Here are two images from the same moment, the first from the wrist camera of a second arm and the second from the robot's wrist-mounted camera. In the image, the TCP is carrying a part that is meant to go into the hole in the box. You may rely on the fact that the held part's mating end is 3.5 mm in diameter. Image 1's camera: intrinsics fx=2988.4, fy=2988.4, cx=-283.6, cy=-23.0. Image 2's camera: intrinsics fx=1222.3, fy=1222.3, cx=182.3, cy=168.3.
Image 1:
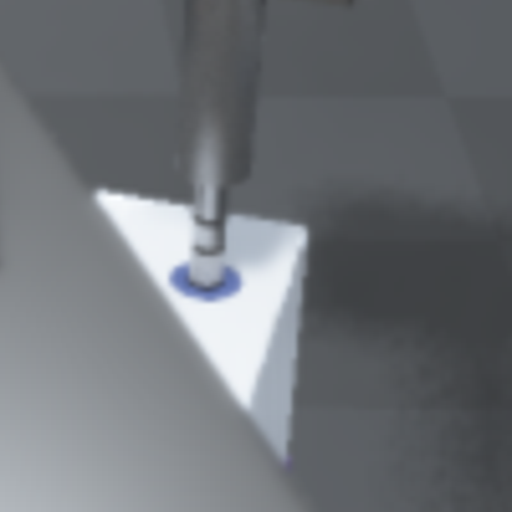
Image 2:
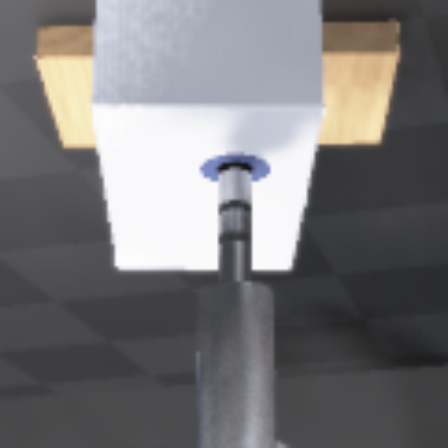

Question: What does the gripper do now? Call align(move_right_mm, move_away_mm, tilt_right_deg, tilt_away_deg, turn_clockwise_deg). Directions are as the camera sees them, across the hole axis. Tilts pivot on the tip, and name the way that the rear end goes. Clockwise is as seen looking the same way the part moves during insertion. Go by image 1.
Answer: align(0.0, 0.2, 0, 0, 0)
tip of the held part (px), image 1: (205, 280)
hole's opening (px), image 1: (205, 280)
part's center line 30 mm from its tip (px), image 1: (223, 31)
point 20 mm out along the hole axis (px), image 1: (217, 117)
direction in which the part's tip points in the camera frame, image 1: [0.02, 0.88, 0.47]
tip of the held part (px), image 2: (235, 171)
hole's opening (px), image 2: (235, 169)
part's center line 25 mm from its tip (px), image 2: (236, 397)
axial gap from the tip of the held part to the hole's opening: 0.2 mm
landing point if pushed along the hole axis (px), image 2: (235, 170)
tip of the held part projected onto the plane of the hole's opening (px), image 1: (205, 281)
